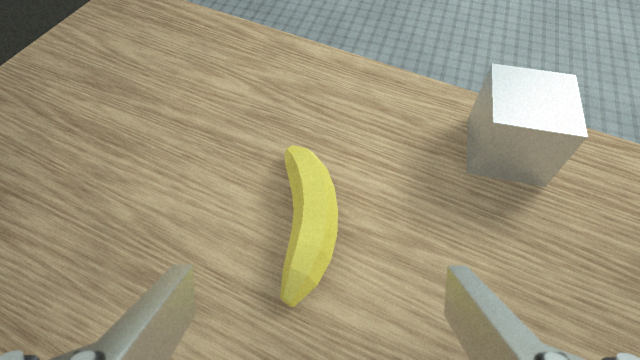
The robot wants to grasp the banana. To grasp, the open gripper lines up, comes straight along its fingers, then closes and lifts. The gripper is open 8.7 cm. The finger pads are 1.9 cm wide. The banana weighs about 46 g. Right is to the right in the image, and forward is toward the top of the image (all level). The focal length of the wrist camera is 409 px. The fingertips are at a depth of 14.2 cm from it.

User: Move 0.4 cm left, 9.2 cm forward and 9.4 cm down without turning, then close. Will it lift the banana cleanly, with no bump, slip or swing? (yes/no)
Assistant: yes

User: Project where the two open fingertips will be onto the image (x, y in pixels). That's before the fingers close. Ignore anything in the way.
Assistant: (247, 201) and (379, 201)

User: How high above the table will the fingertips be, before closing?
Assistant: 1.3 cm

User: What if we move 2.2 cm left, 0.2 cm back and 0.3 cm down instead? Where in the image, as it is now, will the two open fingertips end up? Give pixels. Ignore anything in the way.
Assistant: (131, 297) and (380, 298)

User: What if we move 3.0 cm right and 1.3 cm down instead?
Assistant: (282, 301) and (516, 302)
